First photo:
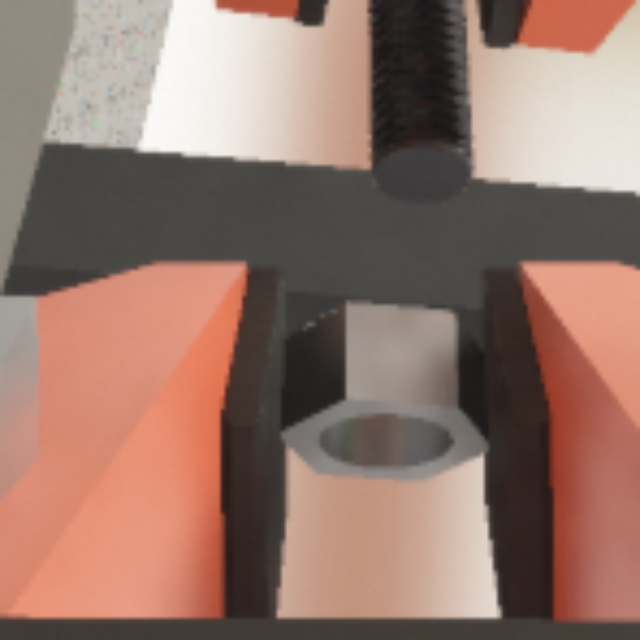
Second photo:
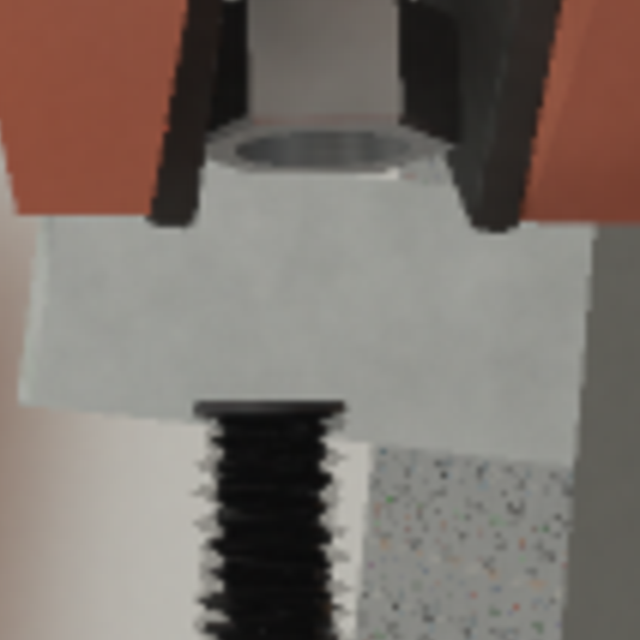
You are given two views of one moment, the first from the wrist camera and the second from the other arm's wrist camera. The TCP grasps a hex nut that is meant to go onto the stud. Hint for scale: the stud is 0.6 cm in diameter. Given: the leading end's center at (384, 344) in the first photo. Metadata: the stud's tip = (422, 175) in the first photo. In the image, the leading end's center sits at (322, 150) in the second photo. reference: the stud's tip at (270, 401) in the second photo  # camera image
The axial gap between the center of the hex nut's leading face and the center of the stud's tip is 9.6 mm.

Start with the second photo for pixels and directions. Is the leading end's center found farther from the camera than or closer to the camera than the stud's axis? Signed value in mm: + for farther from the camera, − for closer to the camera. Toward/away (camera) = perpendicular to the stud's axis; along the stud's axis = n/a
1.5
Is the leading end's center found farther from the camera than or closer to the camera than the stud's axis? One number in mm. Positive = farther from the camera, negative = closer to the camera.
1.5
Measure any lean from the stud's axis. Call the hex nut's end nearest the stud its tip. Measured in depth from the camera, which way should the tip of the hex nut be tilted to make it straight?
Away from the camera
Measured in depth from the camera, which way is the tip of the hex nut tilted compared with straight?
Toward the camera
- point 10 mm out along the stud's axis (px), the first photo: (428, 339)
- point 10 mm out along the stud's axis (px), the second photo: (269, 136)
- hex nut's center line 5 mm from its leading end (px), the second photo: (318, 25)
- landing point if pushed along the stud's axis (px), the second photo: (324, 402)
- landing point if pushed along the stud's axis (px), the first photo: (381, 186)
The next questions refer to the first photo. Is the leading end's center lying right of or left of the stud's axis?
left
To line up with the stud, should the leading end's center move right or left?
right
